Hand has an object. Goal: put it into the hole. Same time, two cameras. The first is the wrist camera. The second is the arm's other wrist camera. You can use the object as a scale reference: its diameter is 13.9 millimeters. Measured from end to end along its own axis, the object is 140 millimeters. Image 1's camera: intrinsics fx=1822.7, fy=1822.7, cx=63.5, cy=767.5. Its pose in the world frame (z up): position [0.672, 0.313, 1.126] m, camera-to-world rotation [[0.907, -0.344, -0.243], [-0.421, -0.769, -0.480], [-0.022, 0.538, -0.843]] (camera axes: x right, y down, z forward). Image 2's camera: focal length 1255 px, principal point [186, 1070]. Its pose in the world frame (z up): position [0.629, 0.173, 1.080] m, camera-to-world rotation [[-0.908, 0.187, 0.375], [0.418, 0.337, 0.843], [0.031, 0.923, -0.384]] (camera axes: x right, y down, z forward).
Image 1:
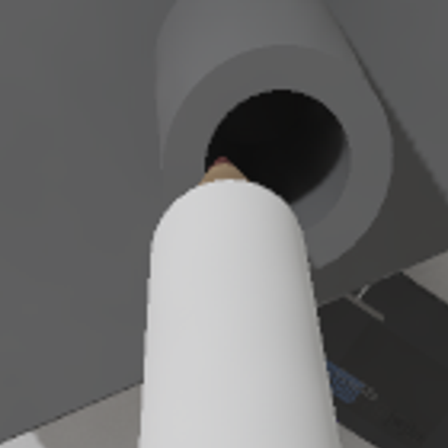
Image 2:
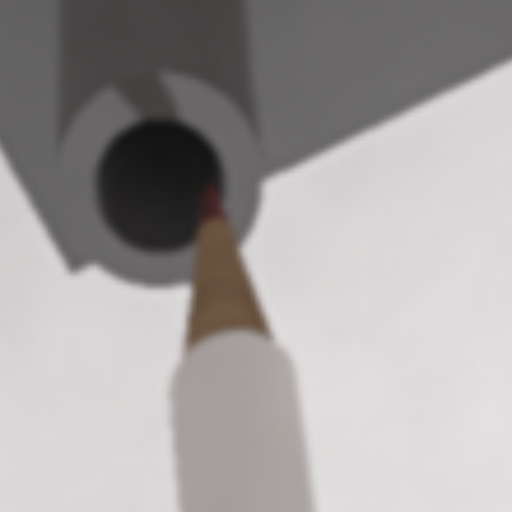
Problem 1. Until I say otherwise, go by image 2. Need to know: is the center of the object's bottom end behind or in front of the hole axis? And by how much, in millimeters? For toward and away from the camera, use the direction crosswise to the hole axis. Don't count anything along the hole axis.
0.5 mm behind
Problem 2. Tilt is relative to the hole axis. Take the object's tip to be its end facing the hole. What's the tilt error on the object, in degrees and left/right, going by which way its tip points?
2° left
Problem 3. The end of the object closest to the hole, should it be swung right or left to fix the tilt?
It should be swung right.
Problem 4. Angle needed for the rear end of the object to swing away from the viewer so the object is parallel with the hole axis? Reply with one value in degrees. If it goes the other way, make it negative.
0
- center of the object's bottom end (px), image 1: [222, 163]
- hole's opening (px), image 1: [277, 165]
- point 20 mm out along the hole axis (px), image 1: [293, 219]
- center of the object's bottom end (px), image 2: [210, 190]
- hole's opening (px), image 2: [160, 189]
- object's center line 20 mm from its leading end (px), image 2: [223, 309]
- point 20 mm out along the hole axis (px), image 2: [164, 307]
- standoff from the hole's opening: 0.2 mm
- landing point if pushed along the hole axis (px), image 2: [210, 189]
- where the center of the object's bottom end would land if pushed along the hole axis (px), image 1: [222, 163]
